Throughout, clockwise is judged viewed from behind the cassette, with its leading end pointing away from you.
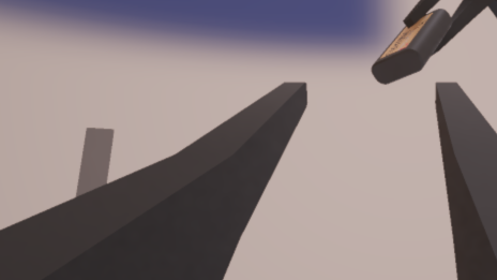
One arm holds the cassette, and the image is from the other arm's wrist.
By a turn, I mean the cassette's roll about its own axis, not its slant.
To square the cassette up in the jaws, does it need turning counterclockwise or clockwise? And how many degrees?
clockwise, 9°
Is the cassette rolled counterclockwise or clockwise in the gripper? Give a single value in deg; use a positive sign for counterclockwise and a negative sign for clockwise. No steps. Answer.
+9
